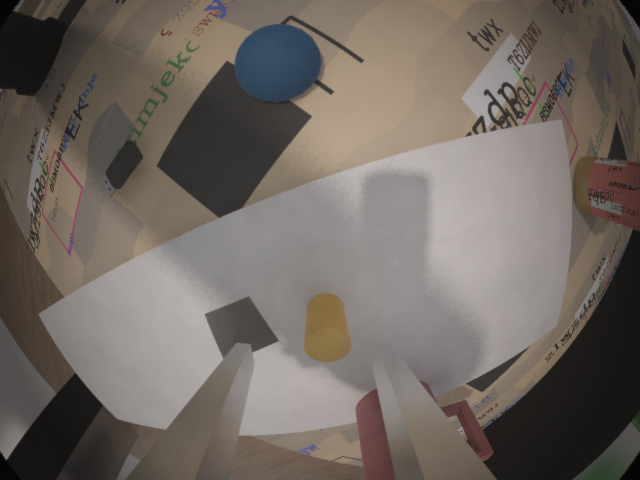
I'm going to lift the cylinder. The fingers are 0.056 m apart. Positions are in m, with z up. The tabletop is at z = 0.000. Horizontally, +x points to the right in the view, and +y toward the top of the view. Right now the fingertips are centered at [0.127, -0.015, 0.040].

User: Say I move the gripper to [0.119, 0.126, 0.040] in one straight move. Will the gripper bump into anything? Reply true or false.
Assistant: false

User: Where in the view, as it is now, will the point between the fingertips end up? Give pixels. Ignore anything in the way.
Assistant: [288, 16]
